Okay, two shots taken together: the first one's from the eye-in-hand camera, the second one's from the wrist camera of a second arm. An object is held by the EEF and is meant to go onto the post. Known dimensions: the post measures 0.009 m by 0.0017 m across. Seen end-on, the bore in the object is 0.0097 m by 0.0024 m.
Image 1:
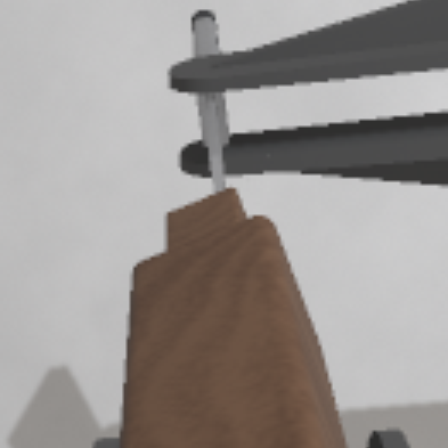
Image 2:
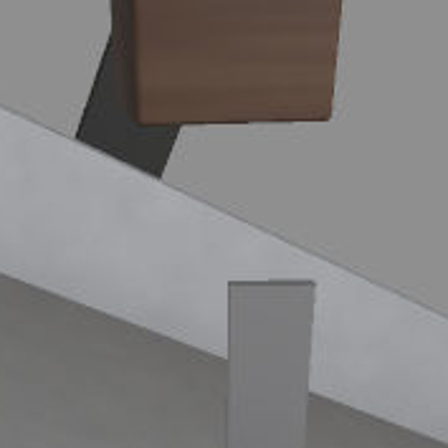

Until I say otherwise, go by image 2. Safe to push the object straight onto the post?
Not yet. Roll the object 14° clockwise, as seen from its back end. Move the object 5.4 mm right. Then slide it straight on.

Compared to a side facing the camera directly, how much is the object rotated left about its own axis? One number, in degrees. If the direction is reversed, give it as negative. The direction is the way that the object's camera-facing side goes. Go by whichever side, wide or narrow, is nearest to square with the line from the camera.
-16
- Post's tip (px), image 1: [218, 185]
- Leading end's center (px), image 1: [222, 256]
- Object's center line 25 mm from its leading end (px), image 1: [230, 326]
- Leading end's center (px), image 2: [220, 113]
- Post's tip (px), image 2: [271, 282]
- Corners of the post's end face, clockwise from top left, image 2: [228, 280], [314, 279], [316, 285], [228, 286]
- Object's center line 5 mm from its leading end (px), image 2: [222, 49]
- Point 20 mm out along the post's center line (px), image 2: [281, 55]
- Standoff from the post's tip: 15.4 mm
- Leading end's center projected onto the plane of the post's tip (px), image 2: [220, 281]
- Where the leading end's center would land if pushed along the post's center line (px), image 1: [219, 218]
